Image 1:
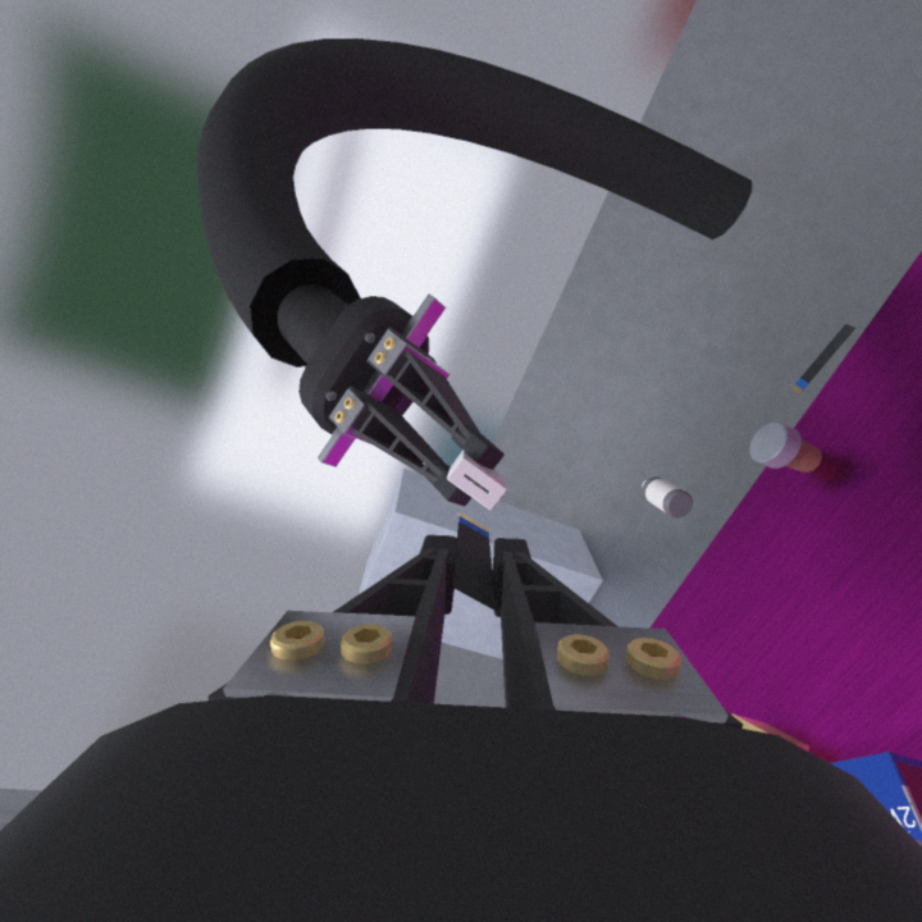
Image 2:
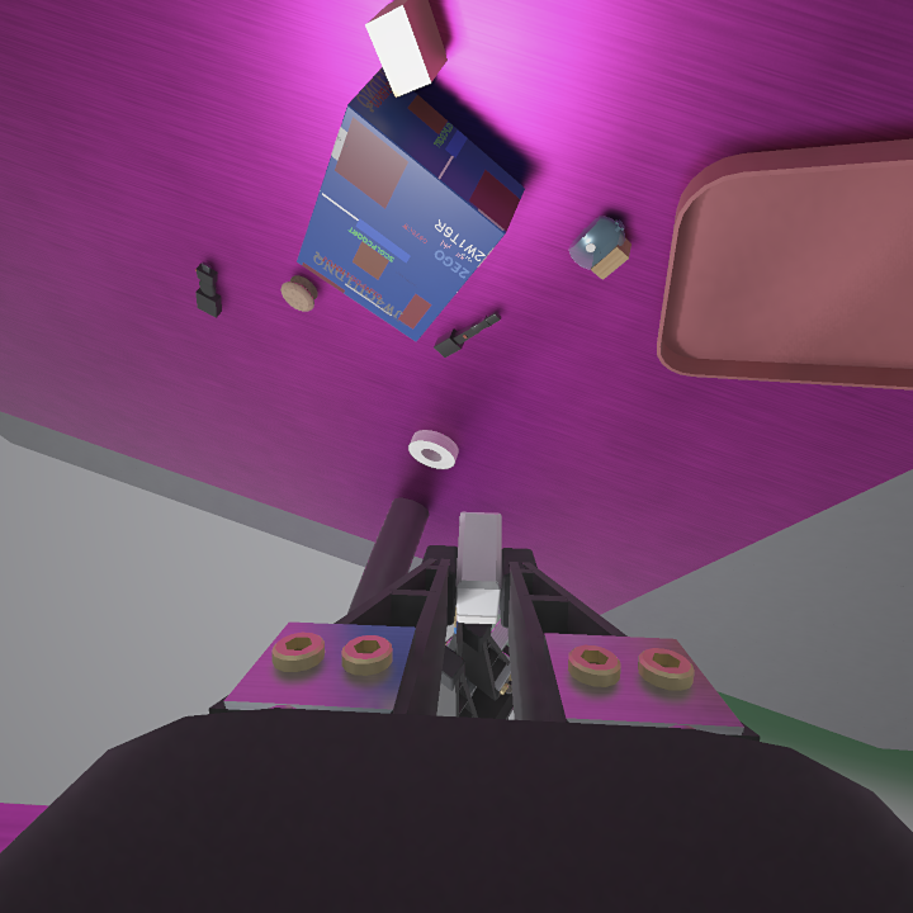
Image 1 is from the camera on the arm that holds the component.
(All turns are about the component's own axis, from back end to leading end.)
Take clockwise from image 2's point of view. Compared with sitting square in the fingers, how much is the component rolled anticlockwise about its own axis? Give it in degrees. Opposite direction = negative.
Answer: 28
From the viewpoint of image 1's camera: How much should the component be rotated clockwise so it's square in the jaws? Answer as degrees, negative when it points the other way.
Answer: -28
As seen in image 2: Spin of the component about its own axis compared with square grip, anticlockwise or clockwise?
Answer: anticlockwise
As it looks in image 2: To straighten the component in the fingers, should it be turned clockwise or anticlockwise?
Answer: clockwise
